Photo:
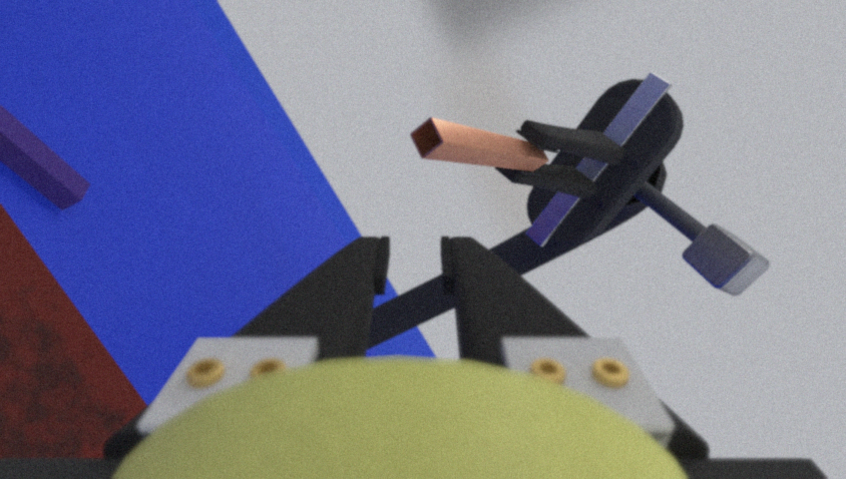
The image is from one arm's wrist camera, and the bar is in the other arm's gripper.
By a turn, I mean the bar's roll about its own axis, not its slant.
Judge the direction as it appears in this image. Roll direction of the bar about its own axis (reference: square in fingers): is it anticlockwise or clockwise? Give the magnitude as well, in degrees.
22 degrees clockwise
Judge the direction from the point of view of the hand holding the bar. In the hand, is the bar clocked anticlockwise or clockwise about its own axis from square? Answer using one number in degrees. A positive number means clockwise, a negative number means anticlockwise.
-22
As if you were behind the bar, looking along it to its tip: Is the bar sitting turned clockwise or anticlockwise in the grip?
Anticlockwise
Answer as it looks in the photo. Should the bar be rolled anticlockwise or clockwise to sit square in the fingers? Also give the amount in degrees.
22 degrees anticlockwise
